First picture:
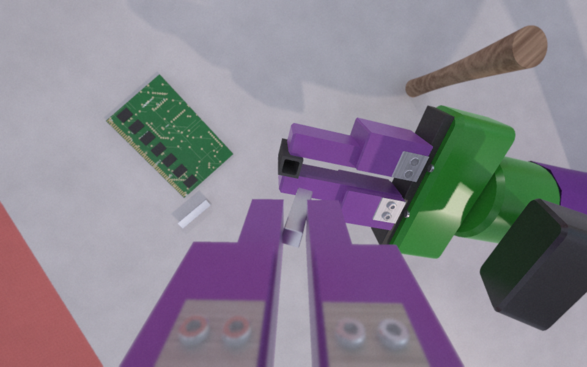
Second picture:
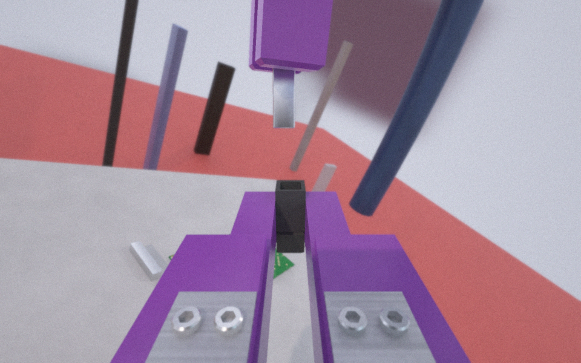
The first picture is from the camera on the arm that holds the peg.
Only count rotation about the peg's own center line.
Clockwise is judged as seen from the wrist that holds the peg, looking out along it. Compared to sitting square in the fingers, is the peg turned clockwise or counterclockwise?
Clockwise
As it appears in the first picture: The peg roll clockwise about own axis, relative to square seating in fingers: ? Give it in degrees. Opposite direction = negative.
12
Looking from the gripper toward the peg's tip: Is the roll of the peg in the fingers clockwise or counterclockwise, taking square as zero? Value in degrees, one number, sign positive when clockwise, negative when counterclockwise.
12
